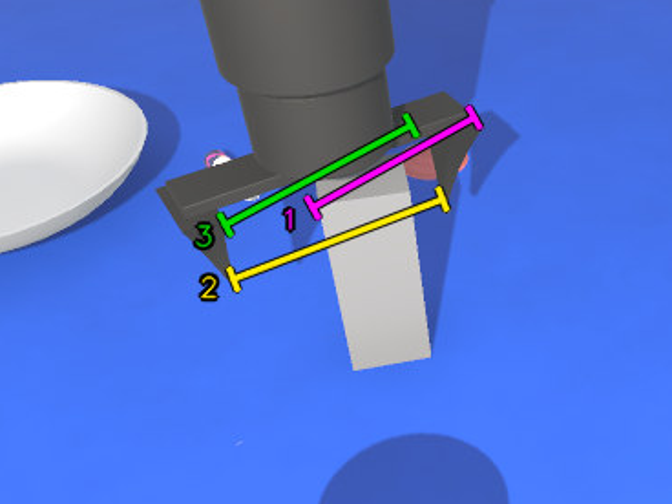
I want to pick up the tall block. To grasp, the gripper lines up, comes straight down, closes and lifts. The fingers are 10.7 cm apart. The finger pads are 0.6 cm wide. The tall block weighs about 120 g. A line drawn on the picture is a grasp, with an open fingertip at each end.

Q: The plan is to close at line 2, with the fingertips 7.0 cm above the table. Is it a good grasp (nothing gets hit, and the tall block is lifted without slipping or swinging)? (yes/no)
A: yes
